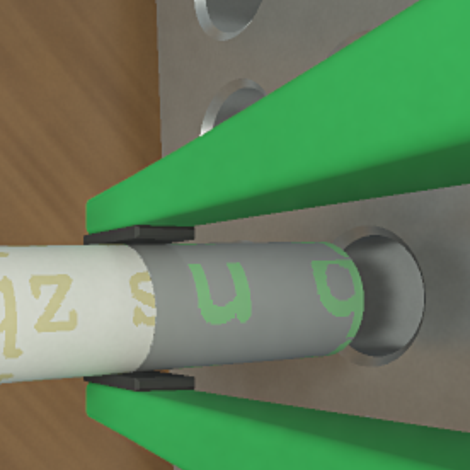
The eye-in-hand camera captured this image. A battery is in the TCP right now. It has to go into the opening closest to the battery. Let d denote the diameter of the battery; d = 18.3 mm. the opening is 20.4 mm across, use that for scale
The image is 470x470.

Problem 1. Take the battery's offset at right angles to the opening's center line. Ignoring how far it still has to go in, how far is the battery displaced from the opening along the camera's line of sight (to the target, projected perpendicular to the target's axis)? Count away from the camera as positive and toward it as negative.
-2 mm

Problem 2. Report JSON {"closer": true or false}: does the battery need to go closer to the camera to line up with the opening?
{"closer": false}
